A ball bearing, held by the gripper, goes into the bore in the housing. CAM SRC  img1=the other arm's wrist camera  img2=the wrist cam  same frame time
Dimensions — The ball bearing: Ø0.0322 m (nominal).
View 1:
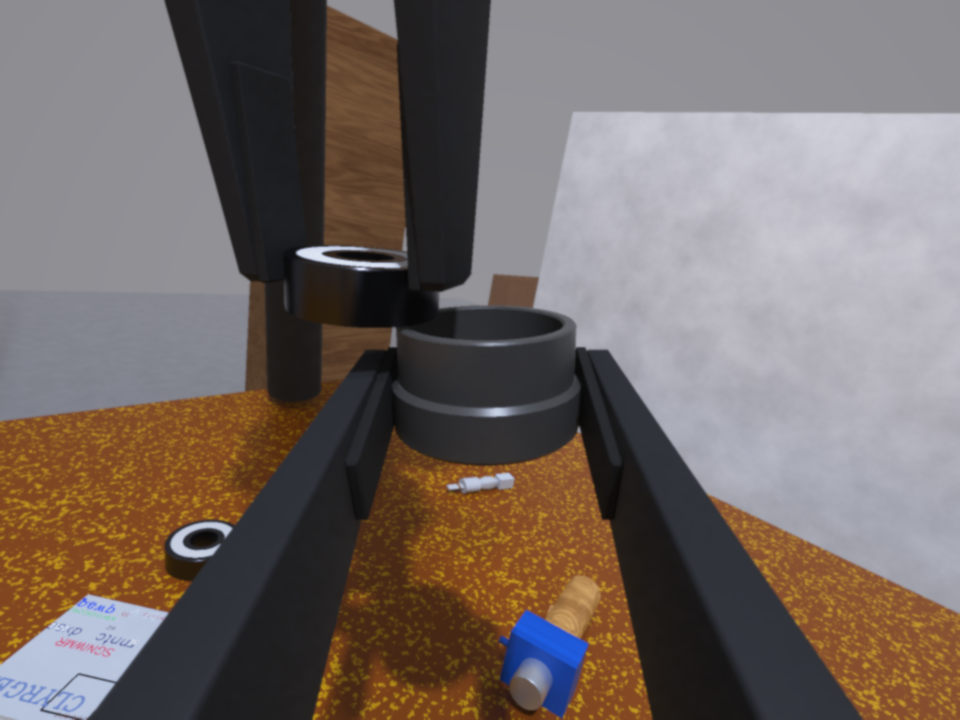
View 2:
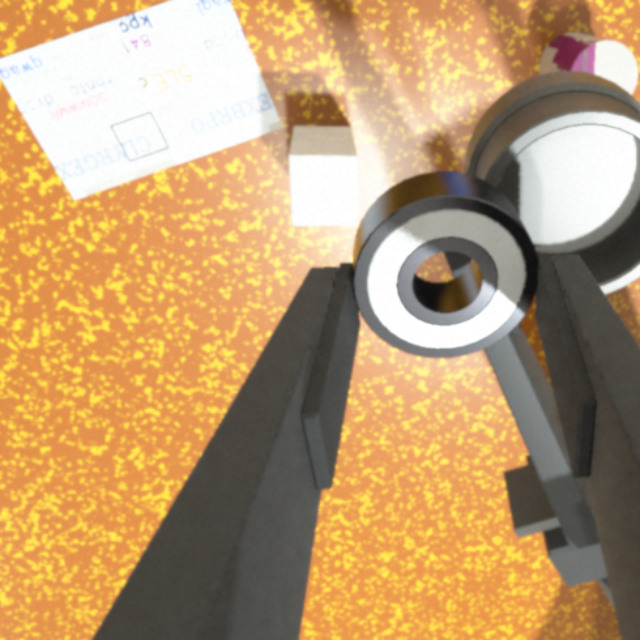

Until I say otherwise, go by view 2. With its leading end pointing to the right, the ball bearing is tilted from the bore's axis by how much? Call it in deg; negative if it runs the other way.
-6
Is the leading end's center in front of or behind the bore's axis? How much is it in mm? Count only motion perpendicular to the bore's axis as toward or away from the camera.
behind, 1 mm
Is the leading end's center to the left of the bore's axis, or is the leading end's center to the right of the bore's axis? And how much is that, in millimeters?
left, 27 mm
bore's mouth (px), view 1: [486, 321]
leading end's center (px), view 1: [364, 307]
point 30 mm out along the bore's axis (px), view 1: [485, 170]
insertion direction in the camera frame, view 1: [0.00, 0.95, 0.30]
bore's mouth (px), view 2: [580, 213]
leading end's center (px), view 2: [440, 253]
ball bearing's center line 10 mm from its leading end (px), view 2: [446, 279]
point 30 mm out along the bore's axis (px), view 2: [619, 297]
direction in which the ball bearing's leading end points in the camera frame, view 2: [-0.12, -0.49, 0.86]
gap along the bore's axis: 2 mm
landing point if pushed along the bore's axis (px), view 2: [440, 248]
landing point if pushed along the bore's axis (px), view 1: [365, 318]
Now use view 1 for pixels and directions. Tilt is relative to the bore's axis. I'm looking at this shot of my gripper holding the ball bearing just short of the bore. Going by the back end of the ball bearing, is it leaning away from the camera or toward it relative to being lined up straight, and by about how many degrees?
Toward the camera, 3°
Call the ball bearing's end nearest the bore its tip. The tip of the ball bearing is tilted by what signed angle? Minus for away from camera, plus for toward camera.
-3°
